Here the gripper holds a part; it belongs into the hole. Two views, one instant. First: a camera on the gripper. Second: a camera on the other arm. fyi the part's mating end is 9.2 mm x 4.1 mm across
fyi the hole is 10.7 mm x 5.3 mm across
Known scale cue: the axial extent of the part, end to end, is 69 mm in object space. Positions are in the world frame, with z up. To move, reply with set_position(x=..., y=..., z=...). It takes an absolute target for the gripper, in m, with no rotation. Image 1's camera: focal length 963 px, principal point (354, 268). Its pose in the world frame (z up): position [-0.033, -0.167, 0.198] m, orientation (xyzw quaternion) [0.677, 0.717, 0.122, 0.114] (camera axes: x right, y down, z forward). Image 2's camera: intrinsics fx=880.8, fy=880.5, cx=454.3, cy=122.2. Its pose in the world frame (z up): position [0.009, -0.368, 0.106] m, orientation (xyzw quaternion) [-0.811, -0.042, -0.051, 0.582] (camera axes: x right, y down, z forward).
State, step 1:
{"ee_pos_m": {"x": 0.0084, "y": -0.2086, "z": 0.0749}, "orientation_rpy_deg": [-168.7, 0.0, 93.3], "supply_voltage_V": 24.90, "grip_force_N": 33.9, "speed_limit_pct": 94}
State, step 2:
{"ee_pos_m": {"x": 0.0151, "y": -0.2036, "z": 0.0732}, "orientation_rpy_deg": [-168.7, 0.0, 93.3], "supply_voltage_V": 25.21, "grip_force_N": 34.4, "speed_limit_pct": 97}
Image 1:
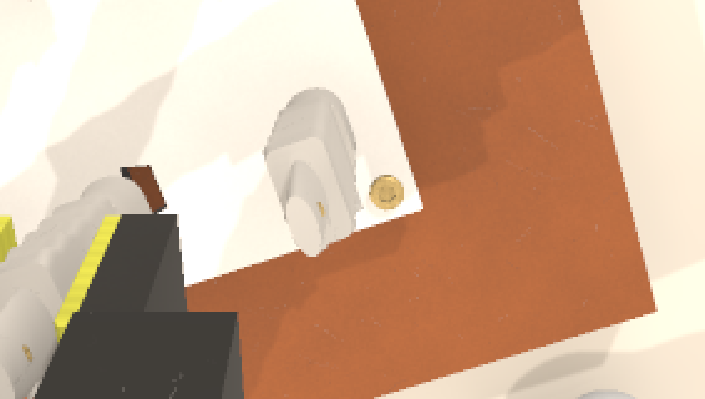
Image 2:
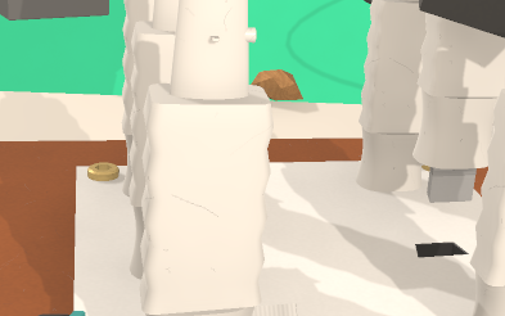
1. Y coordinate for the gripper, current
-0.2036 m

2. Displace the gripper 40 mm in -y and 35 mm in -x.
set_position(x=-0.0199, y=-0.2436, z=0.0732)

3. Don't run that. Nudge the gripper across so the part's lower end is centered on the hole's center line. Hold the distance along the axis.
set_position(x=0.0150, y=-0.2036, z=0.0732)

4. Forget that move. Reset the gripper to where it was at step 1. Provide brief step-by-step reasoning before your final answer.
Now at {"x": 0.0151, "y": -0.2036, "z": 0.0732}
Move by {"x": -0.0067, "y": -0.0050, "z": 0.0017}
x: 0.0151 - 0.0067 = 0.0084
y: -0.2036 - 0.0050 = -0.2086
z: 0.0732 + 0.0017 = 0.0749
=> set_position(x=0.0084, y=-0.2086, z=0.0749)
